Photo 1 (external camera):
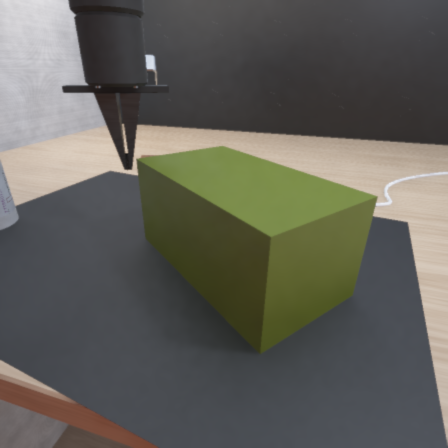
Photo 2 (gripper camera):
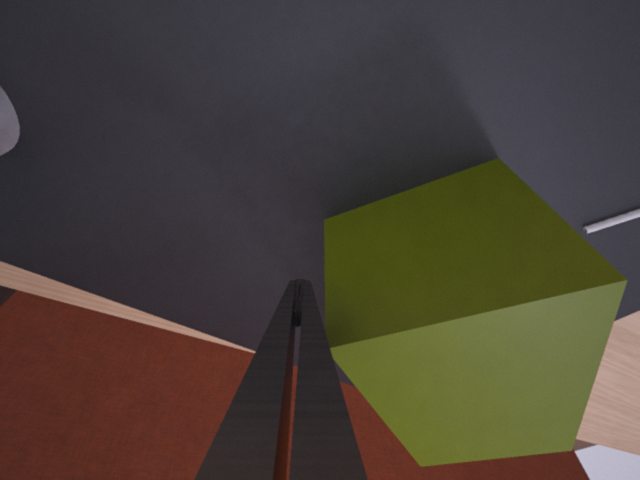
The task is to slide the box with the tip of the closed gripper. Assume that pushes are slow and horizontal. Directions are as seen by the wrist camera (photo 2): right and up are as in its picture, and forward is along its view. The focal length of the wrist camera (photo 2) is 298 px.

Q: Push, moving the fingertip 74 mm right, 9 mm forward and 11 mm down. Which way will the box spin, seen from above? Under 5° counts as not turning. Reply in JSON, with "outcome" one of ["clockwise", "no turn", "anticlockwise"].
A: {"outcome": "clockwise"}

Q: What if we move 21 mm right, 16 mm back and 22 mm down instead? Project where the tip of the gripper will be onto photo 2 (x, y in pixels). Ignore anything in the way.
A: (353, 352)

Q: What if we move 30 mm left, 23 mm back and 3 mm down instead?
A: (211, 305)

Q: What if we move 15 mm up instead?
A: (300, 252)

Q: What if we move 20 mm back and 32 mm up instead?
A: (297, 206)

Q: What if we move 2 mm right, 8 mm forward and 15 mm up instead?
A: (305, 250)

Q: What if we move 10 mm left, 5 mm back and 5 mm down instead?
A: (276, 299)

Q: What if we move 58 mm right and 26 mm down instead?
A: (435, 346)

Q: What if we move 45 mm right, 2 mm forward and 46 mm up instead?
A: (403, 179)
